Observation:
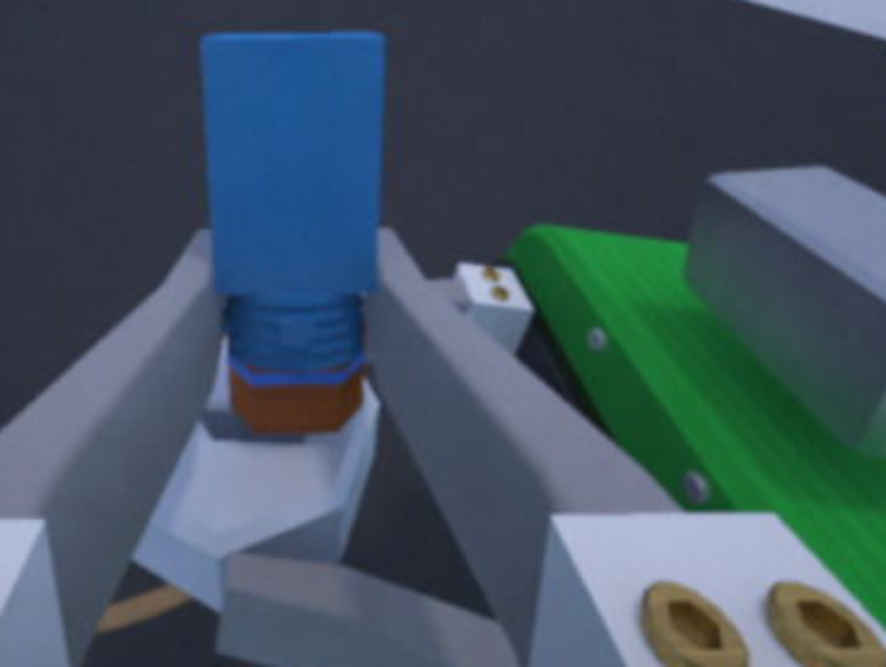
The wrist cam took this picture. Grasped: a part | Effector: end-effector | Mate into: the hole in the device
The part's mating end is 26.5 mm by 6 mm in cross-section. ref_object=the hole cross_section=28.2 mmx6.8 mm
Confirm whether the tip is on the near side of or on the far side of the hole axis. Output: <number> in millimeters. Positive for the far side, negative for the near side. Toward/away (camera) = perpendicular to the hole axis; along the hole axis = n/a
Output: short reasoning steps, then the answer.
Tip at (296, 421), hole at (257, 422)
Gap along the axis ≈ 3.3 mm
Pushed straight in, it lands at (296, 432)
Its miss has a component of 11.6 px to the near side
Scale that way ≈ 4.71 px/mm
Offset = 11.6 / 4.71 = 2.5 mm
Final answer: -2.5
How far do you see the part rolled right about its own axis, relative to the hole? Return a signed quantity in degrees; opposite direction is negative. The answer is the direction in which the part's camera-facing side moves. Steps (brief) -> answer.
Across its tip, its midline runs from (235, 421) to (357, 420)
Matched to the hole, that would run from (235, 420) to (357, 422)
So it's rolled about 2° right
Final answer: 2
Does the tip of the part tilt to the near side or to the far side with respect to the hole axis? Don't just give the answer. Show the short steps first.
If it were straight, the part would be seen about 37° from end-on
It's seen about 46° from end-on
Its back end leans 46 - 37 = 9° to the far side, so its tip points to the near side
Final answer: Near side
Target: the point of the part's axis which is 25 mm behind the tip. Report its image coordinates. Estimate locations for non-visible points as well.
(295, 306)
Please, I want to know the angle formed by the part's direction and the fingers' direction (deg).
90
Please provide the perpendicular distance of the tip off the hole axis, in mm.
8.0
